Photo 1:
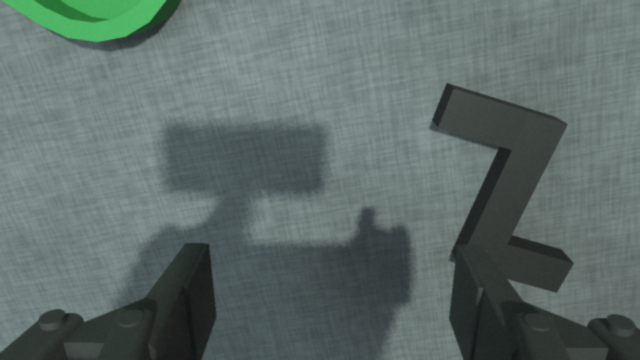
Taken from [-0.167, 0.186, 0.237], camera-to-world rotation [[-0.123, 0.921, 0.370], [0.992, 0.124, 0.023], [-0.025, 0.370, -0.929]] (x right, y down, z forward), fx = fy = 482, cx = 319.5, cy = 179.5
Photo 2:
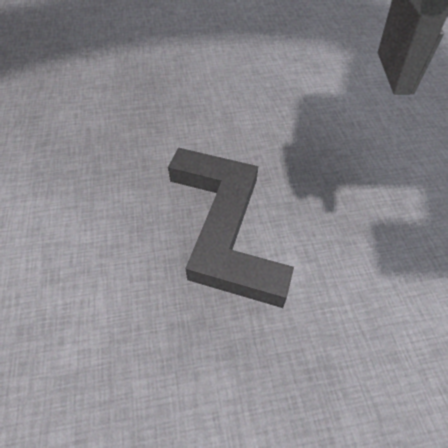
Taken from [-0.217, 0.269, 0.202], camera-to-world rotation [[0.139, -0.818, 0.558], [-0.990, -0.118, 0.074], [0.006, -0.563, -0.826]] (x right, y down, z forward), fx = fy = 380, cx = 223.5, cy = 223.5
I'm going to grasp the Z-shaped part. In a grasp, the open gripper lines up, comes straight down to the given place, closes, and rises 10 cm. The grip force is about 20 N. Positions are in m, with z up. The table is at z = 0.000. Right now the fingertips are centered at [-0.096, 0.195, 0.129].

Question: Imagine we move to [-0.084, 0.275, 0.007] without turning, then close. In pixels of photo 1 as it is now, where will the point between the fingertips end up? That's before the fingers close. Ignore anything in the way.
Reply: [484, 184]

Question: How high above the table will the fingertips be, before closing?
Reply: 0.007 m

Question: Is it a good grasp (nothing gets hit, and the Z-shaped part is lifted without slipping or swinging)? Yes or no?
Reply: Yes

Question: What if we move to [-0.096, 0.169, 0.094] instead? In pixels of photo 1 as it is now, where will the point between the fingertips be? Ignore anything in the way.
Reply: [252, 213]

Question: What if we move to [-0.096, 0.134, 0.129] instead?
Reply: [96, 253]
